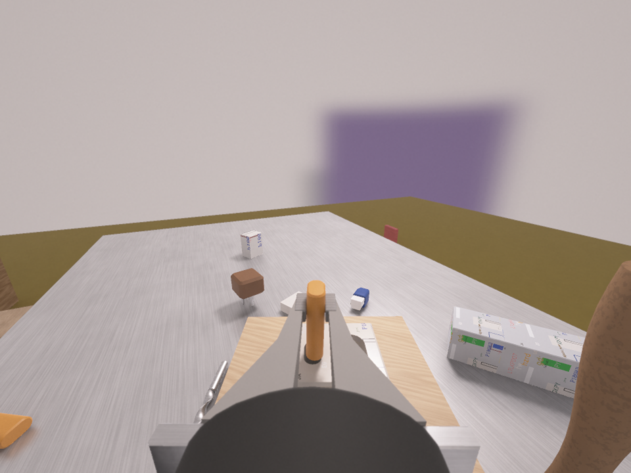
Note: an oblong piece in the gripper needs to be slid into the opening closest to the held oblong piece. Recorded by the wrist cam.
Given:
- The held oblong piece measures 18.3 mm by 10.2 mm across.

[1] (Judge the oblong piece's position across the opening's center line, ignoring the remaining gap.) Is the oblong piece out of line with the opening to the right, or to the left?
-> right
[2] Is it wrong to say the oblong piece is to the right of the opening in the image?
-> No
